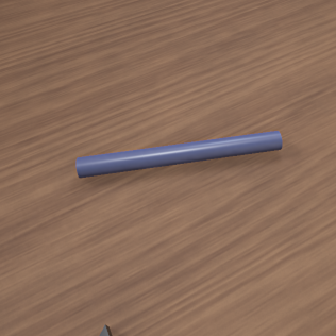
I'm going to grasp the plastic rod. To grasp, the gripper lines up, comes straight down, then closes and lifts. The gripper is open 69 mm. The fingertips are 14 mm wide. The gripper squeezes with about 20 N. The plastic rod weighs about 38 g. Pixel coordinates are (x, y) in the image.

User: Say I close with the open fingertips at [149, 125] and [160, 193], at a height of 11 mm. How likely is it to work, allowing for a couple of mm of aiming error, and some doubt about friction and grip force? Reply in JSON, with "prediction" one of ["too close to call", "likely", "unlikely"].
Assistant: {"prediction": "too close to call"}
